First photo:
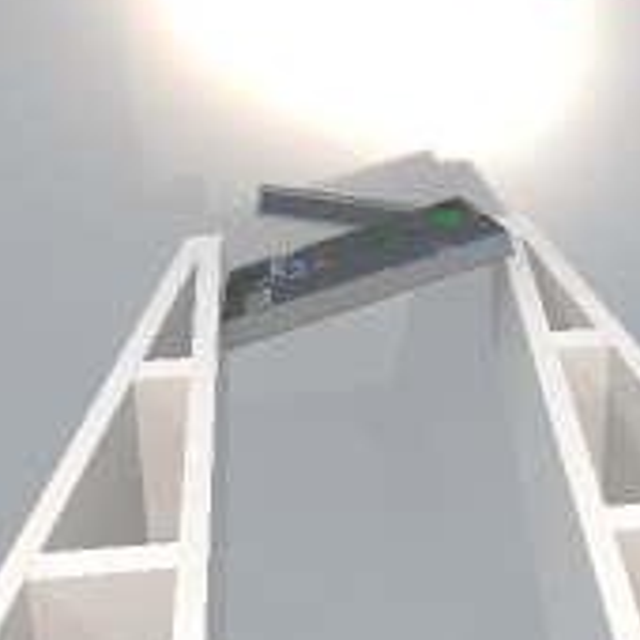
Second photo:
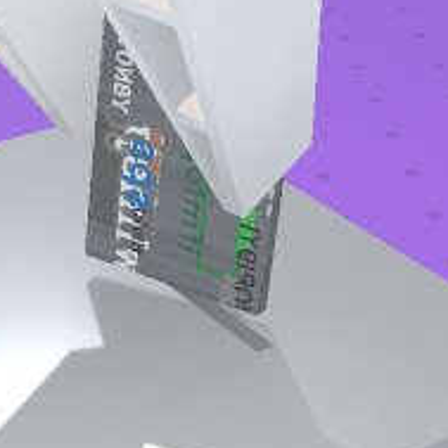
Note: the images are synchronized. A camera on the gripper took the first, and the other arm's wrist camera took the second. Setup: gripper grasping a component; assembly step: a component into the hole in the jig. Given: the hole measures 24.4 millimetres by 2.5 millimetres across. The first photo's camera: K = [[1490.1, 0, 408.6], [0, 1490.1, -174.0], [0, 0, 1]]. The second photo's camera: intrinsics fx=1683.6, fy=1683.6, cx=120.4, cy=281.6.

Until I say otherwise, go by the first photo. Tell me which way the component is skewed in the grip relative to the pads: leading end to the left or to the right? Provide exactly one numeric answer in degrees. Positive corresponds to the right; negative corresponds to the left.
-1

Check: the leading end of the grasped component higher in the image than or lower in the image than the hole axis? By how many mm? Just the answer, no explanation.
2.1 mm lower

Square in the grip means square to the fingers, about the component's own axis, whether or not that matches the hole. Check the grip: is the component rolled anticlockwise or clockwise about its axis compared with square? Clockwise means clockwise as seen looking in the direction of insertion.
Anticlockwise

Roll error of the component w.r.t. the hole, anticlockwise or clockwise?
Anticlockwise

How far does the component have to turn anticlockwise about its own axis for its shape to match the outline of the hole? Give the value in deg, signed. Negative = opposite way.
-25

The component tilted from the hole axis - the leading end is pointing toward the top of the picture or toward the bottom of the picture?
Down

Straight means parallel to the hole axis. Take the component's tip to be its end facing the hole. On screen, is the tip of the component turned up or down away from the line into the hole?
down

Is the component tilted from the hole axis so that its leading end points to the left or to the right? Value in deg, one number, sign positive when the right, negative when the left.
-1
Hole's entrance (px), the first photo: (381, 217)
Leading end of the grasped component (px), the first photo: (347, 243)
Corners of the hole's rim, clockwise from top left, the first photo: (264, 188), (500, 222), (497, 246), (260, 213)
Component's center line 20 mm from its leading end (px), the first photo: (359, 269)
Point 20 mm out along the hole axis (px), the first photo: (392, 261)
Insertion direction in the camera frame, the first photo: [-0.07, 0.07, 1.00]
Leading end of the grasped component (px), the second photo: (173, 282)
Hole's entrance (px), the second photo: (205, 300)
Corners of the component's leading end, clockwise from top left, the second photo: (84, 255), (93, 249), (265, 310), (257, 317)
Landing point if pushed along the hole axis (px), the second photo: (172, 295)
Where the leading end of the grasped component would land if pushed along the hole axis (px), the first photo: (347, 239)

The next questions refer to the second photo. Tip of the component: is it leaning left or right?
Left.

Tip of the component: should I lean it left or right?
Right.
